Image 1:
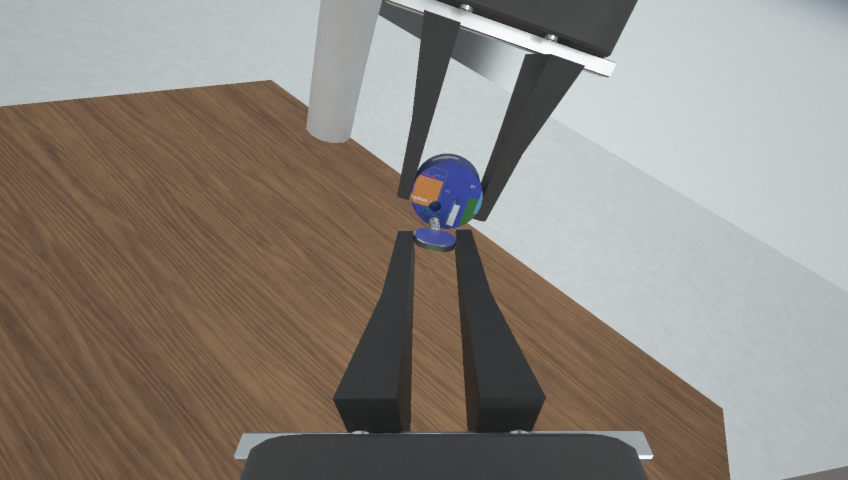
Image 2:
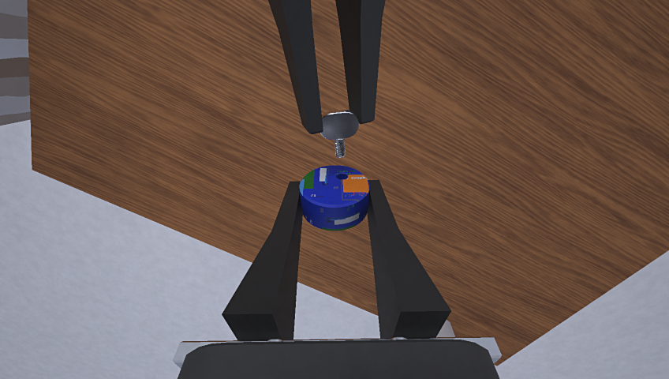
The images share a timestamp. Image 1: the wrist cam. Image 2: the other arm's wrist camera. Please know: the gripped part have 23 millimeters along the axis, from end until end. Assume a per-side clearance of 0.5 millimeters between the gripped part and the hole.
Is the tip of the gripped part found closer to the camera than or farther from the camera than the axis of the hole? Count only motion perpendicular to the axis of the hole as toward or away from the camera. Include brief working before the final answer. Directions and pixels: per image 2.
Image 2: tip at (340, 155), hole at (342, 175)
Image 1: tip at (434, 221), hole at (434, 206)
Let g be the gap along the axis, d the offset away from image 2's camera, and s the offset to the right in image 2
s ≈ -1.0 mm
In image 2 it looks 10.4 mm out along the axis: 0.82 g + 0.57 d = 10.4
In image 1 it looks 7.0 mm out along the axis: 0.44 g + 0.87 d - 0.22 s = 7.0
Solving: g = 11.2 mm, d = 2.1 mm
So: Farther

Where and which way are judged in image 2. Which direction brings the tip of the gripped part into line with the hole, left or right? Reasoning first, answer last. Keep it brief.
Tip at (340, 155), hole at (342, 175)
Gap along the axis ≈ 11.0 mm
Pushed straight in, it lands at (340, 173)
Its miss has a component of 1.8 px left
Scale that way ≈ 1.91 px/mm
Offset = 1.8 / 1.91 = 0.9 mm
So: Right

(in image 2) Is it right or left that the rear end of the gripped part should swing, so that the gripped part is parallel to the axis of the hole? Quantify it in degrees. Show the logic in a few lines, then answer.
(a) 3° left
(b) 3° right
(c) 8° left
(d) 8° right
Tip at (340, 155)
20 mm back along its center line: (338, 117)
If it were straight, that would be at (340, 117)
The difference has a component of 2.1 px left
At about 2.19 px/mm, that's 2.1 / 2.19 = 1.0 mm
Its rear end leans asin(1.0 / 20) = 3° that way, so its tip points right
So: b
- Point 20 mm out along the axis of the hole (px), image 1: (433, 226)
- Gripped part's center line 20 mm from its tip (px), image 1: (434, 244)
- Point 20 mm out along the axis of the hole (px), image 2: (342, 141)
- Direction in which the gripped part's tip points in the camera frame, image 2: [0.06, 0.78, 0.62]
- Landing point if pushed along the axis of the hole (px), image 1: (435, 211)
